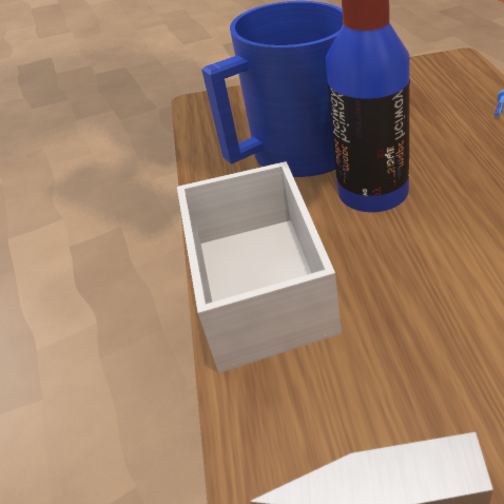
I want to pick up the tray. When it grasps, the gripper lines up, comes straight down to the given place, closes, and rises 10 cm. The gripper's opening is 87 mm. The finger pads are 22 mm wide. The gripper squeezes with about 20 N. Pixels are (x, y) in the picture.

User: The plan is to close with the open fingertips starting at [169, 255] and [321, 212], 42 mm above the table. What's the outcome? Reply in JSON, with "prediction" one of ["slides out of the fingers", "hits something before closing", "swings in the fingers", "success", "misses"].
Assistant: {"prediction": "success"}
